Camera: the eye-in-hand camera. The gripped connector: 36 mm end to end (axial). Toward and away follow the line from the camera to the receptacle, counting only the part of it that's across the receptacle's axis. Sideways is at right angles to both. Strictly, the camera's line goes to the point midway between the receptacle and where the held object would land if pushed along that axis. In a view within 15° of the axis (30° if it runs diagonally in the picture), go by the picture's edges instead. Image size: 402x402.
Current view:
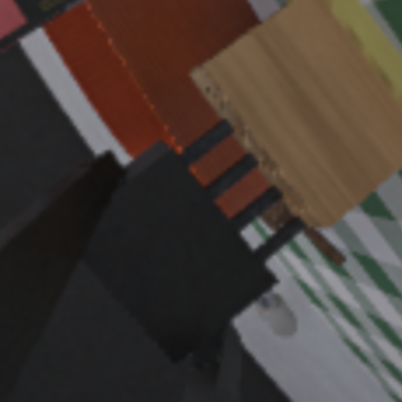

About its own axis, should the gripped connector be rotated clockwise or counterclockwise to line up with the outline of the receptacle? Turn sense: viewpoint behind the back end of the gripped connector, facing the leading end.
counterclockwise
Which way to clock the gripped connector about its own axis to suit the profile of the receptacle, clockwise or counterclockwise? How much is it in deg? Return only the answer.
counterclockwise, 12°
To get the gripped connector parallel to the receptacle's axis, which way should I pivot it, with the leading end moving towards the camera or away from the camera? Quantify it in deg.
away, 2°
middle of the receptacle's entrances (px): x=254, y=151
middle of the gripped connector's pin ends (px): x=266, y=174
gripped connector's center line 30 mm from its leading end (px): x=137, y=275
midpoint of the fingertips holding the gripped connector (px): x=164, y=249
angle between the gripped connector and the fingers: 61°
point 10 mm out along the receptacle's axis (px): x=210, y=183
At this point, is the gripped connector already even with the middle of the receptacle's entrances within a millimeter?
yes
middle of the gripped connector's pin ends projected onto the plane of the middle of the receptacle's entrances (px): x=269, y=171
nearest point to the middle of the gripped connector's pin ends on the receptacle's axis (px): x=250, y=153
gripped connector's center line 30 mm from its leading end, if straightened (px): x=133, y=271
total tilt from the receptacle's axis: 3°
